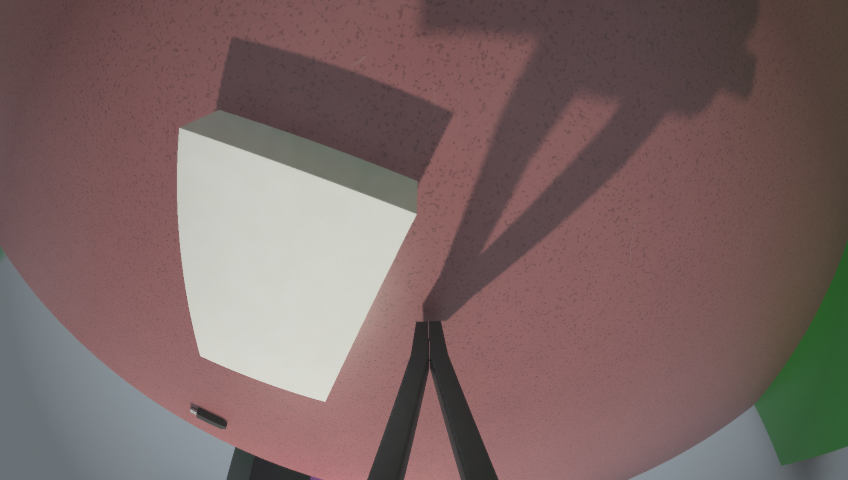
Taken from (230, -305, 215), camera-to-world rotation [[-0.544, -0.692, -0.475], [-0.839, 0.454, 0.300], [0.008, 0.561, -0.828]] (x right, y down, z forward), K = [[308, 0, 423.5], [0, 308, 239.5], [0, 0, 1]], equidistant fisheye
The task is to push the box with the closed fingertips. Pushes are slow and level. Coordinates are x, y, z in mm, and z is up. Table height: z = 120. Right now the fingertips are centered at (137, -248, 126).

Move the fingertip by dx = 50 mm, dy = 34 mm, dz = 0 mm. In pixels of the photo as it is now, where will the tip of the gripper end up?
(298, 290)

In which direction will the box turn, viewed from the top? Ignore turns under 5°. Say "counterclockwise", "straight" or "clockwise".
straight
